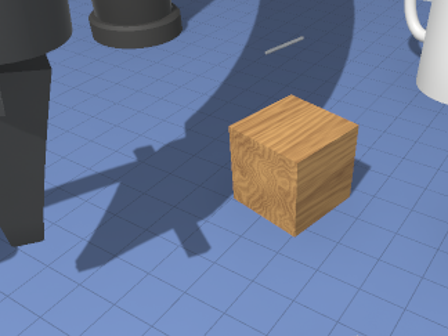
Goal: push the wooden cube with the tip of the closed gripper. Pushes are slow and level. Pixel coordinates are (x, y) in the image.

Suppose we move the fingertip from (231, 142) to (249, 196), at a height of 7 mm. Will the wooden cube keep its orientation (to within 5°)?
No
